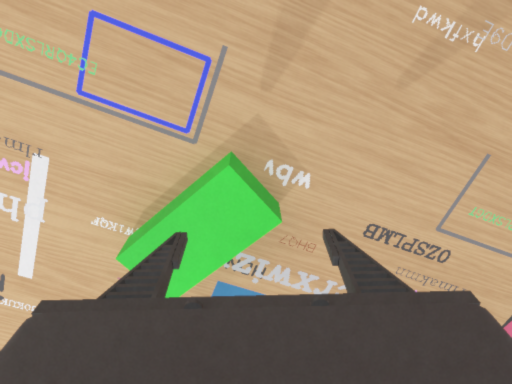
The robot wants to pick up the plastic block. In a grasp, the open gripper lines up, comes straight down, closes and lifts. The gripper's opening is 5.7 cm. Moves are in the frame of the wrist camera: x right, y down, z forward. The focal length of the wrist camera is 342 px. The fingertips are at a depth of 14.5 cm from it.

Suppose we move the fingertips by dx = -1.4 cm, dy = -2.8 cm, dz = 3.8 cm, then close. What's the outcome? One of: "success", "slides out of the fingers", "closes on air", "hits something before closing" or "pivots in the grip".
slides out of the fingers

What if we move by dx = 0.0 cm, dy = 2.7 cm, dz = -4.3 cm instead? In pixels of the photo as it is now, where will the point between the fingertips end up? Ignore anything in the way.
(254, 341)

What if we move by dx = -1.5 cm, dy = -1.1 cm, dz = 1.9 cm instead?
(223, 206)
